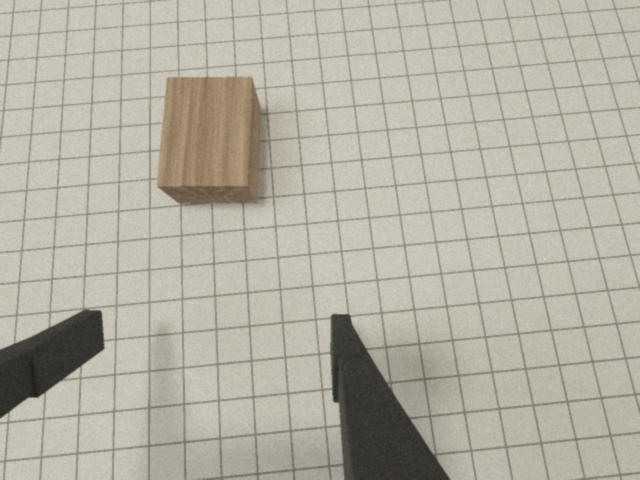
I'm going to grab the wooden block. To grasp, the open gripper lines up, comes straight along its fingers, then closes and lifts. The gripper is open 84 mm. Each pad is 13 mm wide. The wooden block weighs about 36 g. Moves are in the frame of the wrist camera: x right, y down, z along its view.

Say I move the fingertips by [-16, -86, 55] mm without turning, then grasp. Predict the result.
It's held firmly, and lifts cleanly.
